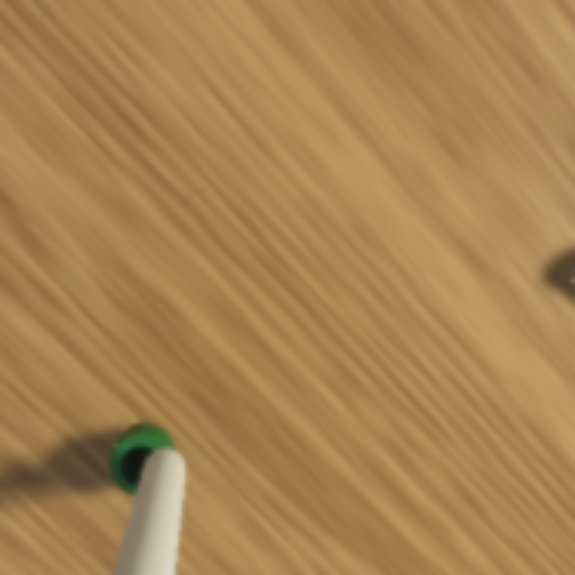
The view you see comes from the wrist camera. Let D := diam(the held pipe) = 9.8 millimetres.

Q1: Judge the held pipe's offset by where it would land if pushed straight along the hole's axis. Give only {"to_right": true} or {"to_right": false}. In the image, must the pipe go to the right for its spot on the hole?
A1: {"to_right": false}

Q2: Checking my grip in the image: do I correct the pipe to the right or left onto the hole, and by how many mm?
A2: Left, 6.2 mm

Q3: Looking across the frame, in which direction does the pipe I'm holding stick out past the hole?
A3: To the right.
